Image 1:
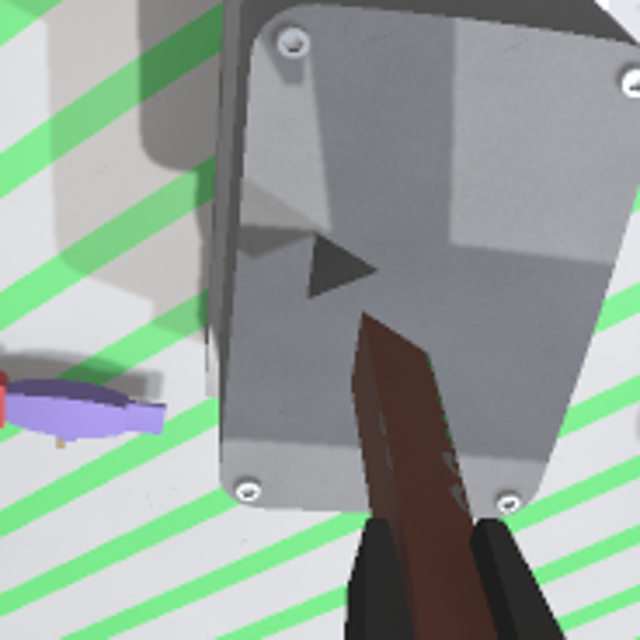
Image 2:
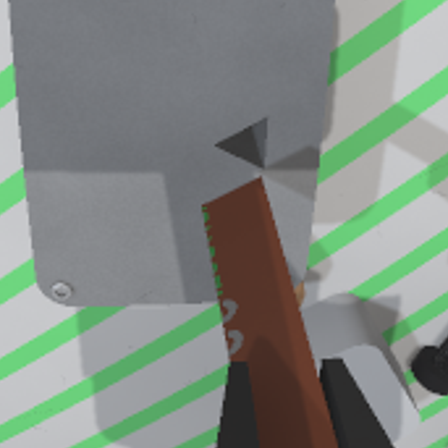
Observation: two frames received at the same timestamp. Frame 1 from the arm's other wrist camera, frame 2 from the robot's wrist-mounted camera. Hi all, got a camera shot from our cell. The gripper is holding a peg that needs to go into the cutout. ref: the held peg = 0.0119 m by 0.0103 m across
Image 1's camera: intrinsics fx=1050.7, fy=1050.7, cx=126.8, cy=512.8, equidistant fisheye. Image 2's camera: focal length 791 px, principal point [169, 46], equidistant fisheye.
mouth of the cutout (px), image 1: [334, 267]
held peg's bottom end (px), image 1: [380, 348]
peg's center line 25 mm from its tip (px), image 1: [403, 459]
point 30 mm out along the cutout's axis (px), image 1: [355, 391]
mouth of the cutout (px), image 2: [248, 144]
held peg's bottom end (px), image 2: [239, 202]
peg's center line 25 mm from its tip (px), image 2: [264, 305]
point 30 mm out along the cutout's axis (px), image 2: [274, 234]
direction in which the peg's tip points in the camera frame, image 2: [-0.08, -0.47, 0.88]
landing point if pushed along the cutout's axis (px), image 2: [225, 144]
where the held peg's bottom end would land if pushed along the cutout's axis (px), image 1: [363, 270]
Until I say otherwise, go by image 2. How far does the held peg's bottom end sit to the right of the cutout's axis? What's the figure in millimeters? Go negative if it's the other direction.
-4
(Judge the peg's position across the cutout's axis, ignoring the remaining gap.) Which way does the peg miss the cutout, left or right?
left
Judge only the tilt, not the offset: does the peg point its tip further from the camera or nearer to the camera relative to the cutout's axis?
nearer
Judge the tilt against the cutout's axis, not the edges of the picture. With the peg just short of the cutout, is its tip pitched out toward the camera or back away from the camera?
Out toward the camera
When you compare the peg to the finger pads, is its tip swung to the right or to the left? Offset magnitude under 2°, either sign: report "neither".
left
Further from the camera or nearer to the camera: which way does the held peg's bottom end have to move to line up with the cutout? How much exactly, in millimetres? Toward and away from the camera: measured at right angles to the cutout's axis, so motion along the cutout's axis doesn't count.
1 mm further
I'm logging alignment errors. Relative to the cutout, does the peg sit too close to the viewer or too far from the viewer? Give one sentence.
It sits too close to the viewer.
